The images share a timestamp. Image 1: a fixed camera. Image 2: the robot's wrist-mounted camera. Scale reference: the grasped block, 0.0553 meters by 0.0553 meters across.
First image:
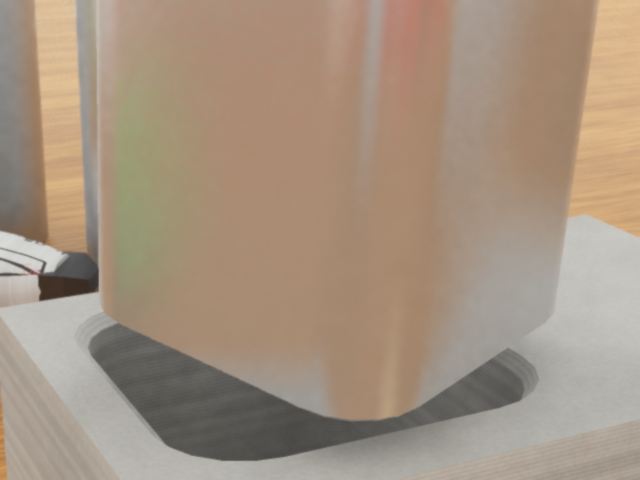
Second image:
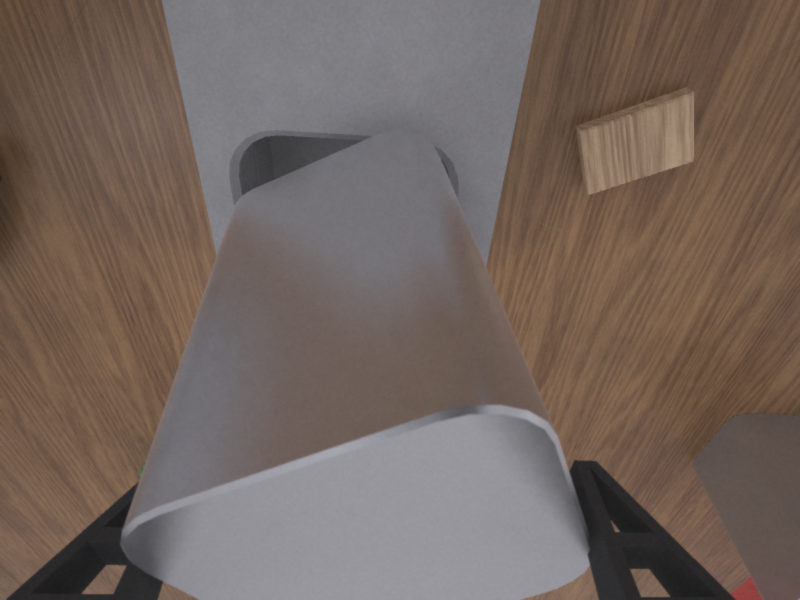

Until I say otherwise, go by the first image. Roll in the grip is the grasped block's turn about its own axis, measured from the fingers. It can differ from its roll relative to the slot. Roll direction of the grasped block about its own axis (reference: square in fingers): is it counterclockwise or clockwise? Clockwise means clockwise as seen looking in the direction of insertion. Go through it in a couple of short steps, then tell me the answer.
Across its leading end, its midline runs from (198, 249) to (482, 363)
Square in the fingers, that would run from (253, 234) to (425, 386)
So it's rolled about 24° counterclockwise
So: counterclockwise

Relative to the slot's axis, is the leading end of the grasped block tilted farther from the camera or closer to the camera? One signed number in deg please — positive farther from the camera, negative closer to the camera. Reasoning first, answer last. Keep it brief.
If it were straight, the grasped block would be seen about 69° from end-on
It's seen about 64° from end-on
Its rear end leans 69 - 64 = 5° closer to the camera, so its leading end points farther from the camera
So: 5

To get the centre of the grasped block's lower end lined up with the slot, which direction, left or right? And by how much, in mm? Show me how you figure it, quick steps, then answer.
Leading end at (330, 302), slot at (299, 351)
Gap along the axis ≈ 9.7 mm
Pushed straight in, it lands at (329, 361)
Its miss has a component of 30.5 px right
Scale that way ≈ 6.47 px/mm
Offset = 30.5 / 6.47 = 4.7 mm
So: left, 4.7 mm

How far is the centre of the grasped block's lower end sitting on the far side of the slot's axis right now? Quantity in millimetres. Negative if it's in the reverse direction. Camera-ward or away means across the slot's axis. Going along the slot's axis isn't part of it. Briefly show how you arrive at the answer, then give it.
The first image: leading end at (330, 302), slot at (299, 351)
The second image: leading end at (363, 251), slot at (346, 239)
Let g be the gap along the axis, d the offset away from the first image's camera, and s the offset to the right in the first image
s ≈ 4.7 mm
In the first image it looks 7.4 mm out along the axis: 0.92 g + 0.4 d = 7.4
In the second image it looks 5.1 mm across the axis (right is positive): -0.95 d + 0.31 s = 5.1
Solving: g = 9.7 mm, d = -3.8 mm
So: -3.8

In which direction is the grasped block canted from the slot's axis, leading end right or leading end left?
left

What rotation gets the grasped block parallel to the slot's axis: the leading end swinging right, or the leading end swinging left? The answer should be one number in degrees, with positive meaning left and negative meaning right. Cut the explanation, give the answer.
-3

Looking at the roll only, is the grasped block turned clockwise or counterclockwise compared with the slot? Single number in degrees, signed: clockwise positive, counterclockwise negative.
-25

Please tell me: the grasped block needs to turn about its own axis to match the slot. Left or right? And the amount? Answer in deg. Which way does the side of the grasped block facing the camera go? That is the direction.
left, 25°
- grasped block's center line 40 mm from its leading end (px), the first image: (348, 44)
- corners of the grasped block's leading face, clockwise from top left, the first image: (73, 302), (303, 205), (574, 302), (368, 440)
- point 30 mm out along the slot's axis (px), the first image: (300, 165)
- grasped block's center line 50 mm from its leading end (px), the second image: (375, 393)
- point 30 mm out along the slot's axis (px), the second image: (335, 304)
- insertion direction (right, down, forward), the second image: [-0.01, -0.63, 0.78]
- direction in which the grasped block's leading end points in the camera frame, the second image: [-0.11, -0.63, 0.77]
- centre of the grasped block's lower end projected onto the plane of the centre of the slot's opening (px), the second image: (365, 232)
